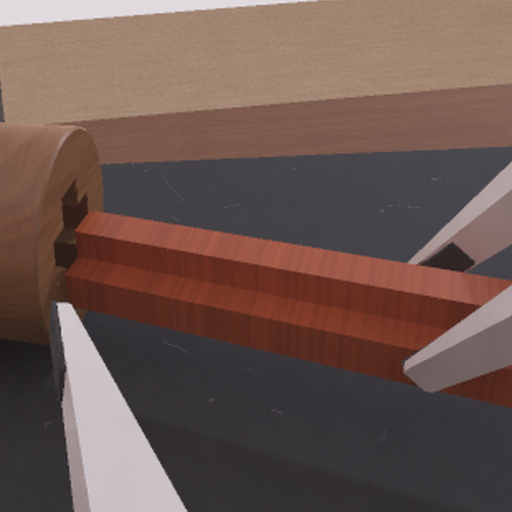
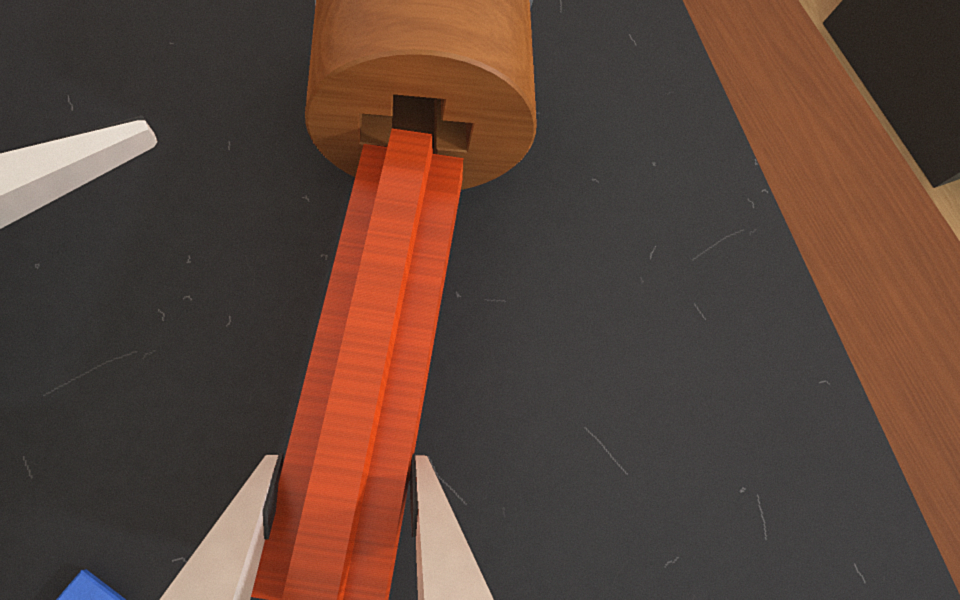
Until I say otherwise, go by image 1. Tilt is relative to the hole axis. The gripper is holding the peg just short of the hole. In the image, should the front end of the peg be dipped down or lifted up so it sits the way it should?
down
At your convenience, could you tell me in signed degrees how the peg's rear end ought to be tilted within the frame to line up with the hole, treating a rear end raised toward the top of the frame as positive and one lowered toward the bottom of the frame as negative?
+5°
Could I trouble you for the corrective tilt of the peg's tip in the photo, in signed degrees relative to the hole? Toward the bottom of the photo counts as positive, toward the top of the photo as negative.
+5°
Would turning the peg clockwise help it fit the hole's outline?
Yes.
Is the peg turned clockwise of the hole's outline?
No.
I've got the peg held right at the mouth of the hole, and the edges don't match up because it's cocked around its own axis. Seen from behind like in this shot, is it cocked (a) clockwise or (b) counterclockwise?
b
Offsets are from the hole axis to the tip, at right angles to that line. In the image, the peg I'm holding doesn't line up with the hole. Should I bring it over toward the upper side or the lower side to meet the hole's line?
upper
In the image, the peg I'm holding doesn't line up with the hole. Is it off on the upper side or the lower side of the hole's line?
lower
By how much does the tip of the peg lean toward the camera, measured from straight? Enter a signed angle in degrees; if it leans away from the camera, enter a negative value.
-8°
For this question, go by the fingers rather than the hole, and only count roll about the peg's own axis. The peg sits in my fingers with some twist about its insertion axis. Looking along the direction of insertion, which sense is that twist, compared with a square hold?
Counterclockwise
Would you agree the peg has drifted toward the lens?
No
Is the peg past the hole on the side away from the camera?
Yes
